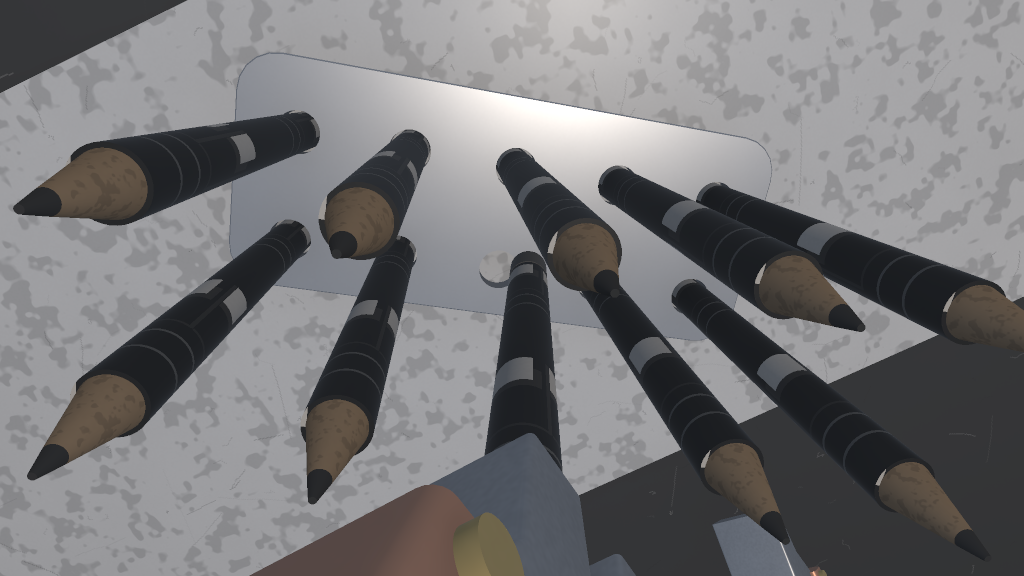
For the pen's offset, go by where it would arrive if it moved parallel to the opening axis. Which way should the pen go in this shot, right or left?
It should go left.

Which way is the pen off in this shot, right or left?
It's off to the right.

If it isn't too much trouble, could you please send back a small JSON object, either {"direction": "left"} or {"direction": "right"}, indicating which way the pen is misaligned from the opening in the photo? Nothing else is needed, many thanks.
{"direction": "right"}

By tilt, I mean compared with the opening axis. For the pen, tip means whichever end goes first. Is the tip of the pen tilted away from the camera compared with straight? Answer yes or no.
yes

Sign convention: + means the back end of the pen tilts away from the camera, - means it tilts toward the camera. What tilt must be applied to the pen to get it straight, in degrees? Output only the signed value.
+3

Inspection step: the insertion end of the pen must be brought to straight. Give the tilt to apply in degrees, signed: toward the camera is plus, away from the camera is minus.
3°

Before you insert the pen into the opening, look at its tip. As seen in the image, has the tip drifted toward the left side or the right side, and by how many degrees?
The right side, 6 degrees
